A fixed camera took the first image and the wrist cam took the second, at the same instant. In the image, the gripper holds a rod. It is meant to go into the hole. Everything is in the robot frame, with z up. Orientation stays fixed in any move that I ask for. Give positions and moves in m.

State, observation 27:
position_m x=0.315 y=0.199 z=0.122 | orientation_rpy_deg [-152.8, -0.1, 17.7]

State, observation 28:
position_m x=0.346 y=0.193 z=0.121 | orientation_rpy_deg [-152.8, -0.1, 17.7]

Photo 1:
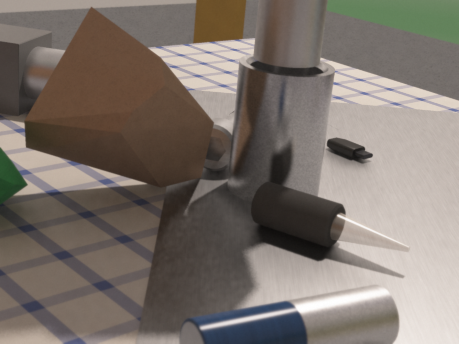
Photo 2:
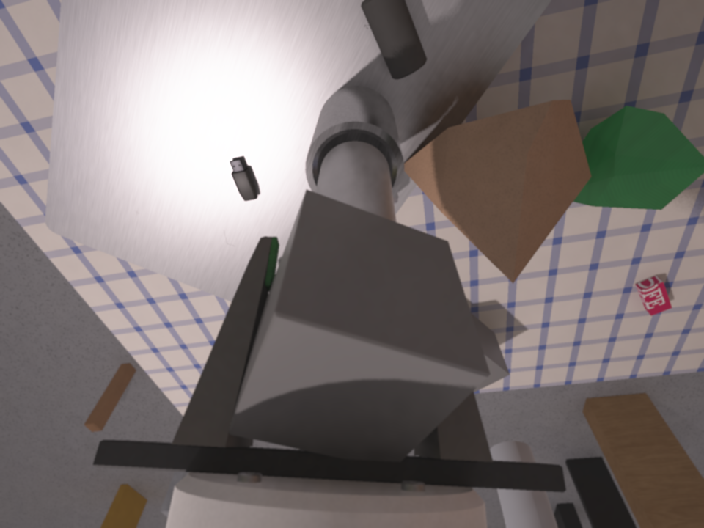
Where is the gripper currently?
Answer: x=0.346 y=0.193 z=0.121
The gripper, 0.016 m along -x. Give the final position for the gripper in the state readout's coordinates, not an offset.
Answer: x=0.330 y=0.193 z=0.121
